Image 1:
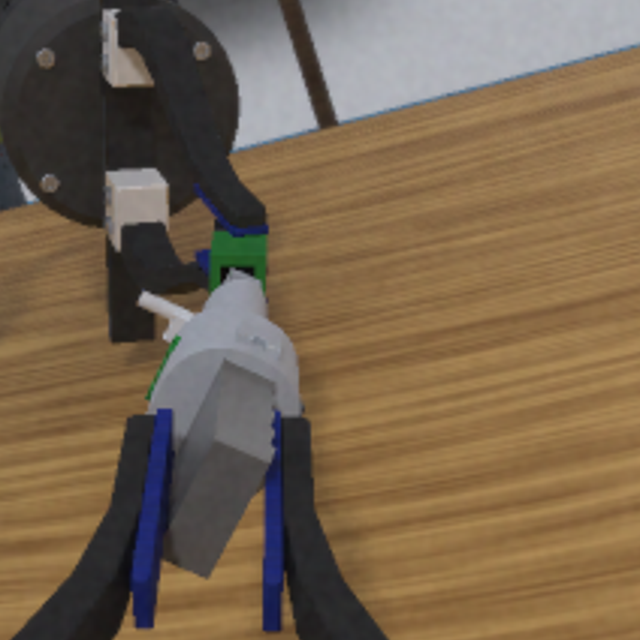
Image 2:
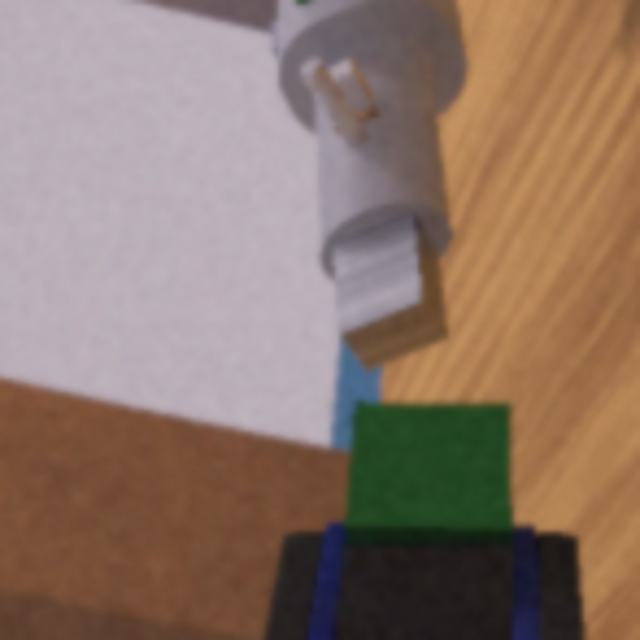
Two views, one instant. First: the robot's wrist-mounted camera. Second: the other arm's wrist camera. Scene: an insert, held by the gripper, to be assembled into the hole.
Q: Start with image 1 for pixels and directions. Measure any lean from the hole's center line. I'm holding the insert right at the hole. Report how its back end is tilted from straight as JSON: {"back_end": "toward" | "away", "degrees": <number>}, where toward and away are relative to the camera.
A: {"back_end": "toward", "degrees": 6}
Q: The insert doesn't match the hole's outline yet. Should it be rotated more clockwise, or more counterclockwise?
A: It should be rotated more counterclockwise.
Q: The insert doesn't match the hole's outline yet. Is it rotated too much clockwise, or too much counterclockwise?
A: It's rotated too much clockwise.
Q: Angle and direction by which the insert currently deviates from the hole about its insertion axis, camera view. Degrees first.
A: 25° clockwise
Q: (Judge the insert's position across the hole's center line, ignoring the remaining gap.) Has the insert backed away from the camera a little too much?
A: No
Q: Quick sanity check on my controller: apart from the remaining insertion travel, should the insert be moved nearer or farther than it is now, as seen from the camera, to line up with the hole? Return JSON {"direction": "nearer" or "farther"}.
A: {"direction": "farther"}
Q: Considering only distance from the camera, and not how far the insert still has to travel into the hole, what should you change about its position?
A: Move it farther from the camera
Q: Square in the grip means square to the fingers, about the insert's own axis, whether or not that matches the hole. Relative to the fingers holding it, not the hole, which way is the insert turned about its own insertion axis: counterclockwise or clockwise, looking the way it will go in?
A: Clockwise
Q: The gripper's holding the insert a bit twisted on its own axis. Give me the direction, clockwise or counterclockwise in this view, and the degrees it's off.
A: Clockwise, 25°
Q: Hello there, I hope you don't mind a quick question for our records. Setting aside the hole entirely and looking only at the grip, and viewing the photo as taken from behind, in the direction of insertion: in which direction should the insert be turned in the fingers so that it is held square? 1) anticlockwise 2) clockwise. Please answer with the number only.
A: 1
